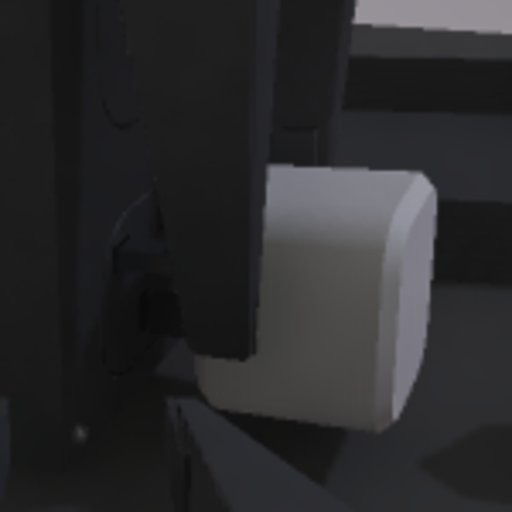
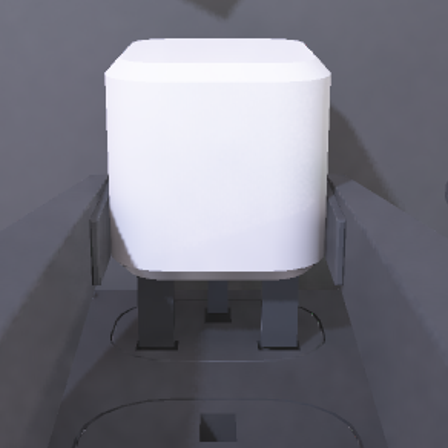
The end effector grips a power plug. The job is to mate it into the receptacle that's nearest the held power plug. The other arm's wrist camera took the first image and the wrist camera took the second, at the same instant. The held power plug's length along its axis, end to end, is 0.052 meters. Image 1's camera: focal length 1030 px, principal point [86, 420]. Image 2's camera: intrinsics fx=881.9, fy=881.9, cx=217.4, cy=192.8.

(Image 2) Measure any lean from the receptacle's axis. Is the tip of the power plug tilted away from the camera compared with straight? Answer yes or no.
yes
